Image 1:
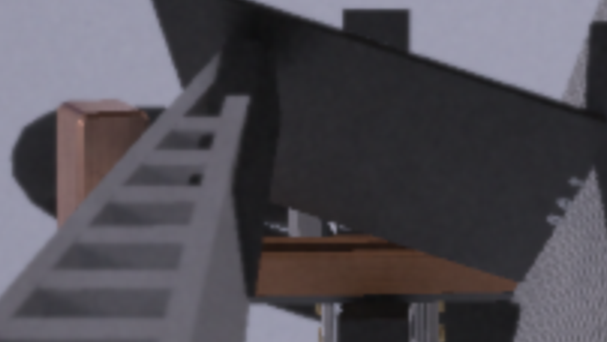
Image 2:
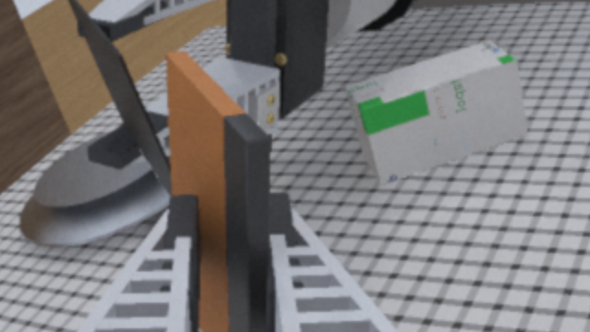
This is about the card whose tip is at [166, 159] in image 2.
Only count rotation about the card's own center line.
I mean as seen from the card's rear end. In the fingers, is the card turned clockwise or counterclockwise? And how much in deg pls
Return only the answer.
Clockwise, 19°
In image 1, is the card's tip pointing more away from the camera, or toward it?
Away
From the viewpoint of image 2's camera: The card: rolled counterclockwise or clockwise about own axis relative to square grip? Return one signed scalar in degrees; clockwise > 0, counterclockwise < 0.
-19
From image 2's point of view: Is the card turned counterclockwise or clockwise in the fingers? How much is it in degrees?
Counterclockwise, 19°
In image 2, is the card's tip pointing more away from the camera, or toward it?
Toward
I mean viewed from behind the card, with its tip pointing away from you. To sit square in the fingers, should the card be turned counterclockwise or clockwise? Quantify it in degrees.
Counterclockwise, 19°
